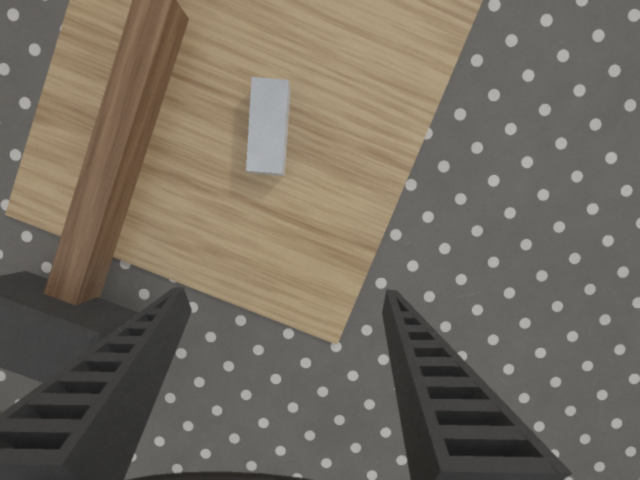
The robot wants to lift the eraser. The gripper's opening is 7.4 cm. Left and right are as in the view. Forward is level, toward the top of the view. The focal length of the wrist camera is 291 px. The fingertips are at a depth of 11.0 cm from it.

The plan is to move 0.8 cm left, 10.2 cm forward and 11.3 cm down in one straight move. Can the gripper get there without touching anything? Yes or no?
No

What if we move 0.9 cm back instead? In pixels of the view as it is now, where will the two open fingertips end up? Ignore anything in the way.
(188, 322) and (383, 324)

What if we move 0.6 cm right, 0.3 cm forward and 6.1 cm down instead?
(246, 263) and (372, 264)
